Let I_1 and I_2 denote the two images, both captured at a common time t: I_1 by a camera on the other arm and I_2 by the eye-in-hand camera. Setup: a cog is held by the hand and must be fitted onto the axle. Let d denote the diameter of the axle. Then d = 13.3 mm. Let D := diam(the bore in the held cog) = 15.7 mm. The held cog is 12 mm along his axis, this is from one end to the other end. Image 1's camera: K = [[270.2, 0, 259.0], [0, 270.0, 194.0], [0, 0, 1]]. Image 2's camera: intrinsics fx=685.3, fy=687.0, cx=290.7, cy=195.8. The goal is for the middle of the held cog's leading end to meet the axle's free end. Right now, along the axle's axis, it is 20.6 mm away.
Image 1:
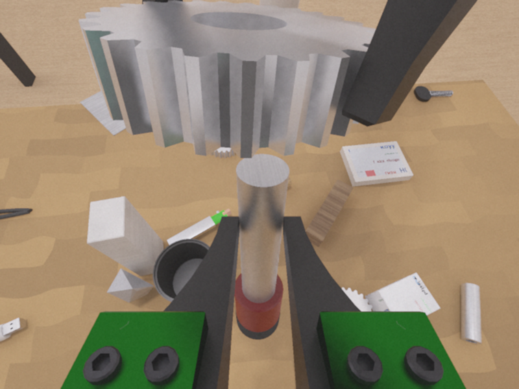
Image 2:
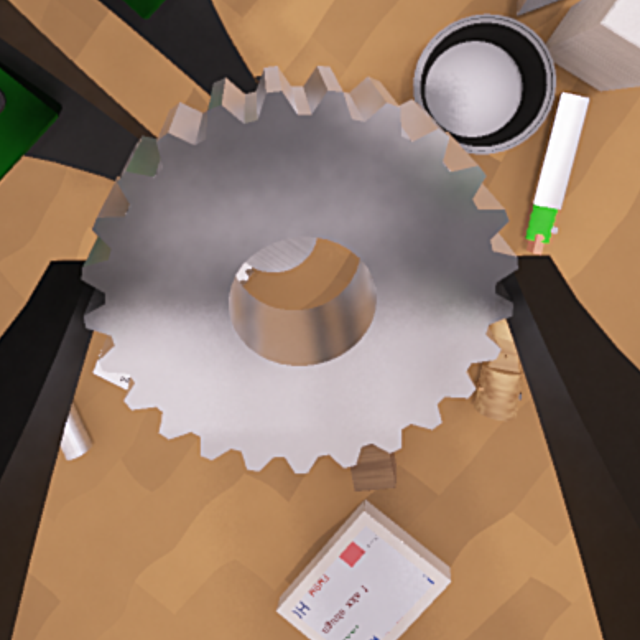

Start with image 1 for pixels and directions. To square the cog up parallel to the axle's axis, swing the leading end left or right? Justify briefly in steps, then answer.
Leading end at [238, 91]
10 mm back along its center line: [239, 31]
If it were straight, that would be at [236, 31]
The difference has a component of 2.7 px right
At about 6.03 px/mm, that's 2.7 / 6.03 = 0.4 mm
Its rear end leans asin(0.4 / 10) = 2° that way, so its leading end points left
Final answer: right
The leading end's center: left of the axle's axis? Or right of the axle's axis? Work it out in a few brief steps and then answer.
Leading end at [238, 91], axle at [262, 169]
Gap along the axis ≈ 20.6 mm
Pushed straight on, it lands at [241, 175]
Its miss has a component of 21.1 px left
Scale that way ≈ 4.05 px/mm
Offset = 21.1 / 4.05 = 5.2 mm
Final answer: left
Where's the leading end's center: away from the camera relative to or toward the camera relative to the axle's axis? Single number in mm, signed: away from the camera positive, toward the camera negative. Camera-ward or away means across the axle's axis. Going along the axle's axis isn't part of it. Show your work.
Image 1: leading end at [238, 91], axle at [262, 169]
Image 2: leading end at [296, 254], axle at [274, 232]
Let g be the gap along the axis, d the offset away from image 1's camera, and s the offset to the right in image 1
s ≈ -5.2 mm
In image 1 it looks 14.7 mm out along the axis: 0.79 g + 0.61 d + 0.03 s = 14.7
In image 2 it looks 2.4 mm across the axis (right is positive): 0.66 d - 0.75 s = 2.4
Solving: g = 20.6 mm, d = -2.3 mm
Final answer: -2.3
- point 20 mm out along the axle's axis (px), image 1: [265, 90]
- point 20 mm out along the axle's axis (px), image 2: [280, 292]
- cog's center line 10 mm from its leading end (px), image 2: [302, 296]
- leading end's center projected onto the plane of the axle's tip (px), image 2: [287, 199]
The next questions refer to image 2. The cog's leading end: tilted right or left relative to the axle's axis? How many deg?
right, 1°
